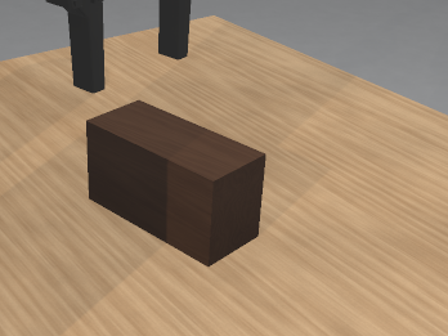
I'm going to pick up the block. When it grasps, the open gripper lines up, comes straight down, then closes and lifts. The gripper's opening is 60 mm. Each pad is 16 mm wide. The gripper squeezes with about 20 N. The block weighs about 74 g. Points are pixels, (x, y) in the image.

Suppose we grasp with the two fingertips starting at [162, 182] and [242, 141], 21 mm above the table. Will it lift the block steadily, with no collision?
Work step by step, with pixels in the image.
Way in: a finger hits the block at [175, 146].
Answer: No
